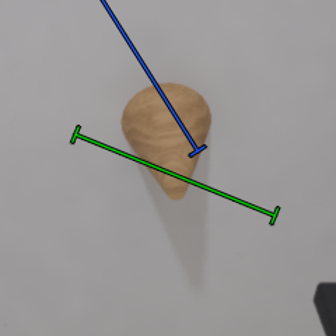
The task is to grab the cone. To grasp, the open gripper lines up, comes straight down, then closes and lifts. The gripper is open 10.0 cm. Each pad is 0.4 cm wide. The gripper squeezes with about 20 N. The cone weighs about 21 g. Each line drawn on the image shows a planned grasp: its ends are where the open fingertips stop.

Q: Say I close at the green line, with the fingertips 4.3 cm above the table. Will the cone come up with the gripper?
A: Yes
